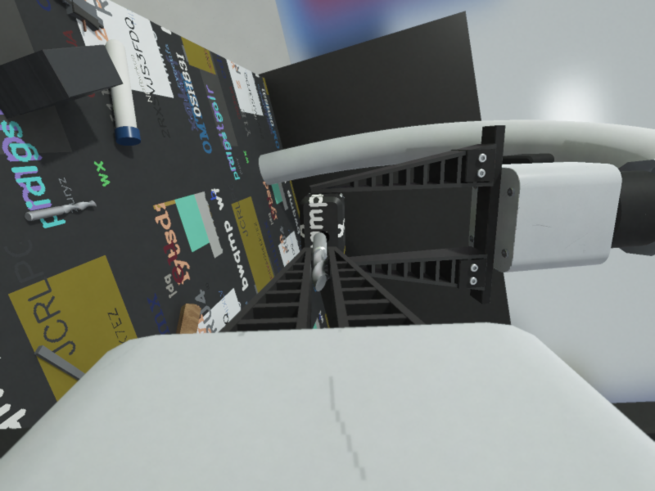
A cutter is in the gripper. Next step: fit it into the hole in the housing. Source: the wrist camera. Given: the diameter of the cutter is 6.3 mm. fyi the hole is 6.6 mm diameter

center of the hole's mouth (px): (323, 237)
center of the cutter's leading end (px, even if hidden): (319, 238)
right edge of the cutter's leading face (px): (324, 238)
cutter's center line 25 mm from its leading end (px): (320, 252)
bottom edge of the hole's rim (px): (323, 243)
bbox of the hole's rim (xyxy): [316, 230, 329, 243]
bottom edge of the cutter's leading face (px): (319, 243)
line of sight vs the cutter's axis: 14°
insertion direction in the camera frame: [0.08, -0.26, 0.96]
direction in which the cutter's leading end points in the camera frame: [-0.03, -0.26, 0.97]

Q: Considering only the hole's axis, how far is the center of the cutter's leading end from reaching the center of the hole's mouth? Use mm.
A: Can't tell exactly when looking along the axis: probably 0 to 17 mm. A look from the side would help.
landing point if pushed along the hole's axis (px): (321, 235)

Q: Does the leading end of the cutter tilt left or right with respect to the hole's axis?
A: left

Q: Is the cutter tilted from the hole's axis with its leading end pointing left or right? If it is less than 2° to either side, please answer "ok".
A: left

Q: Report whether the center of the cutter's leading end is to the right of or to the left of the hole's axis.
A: left
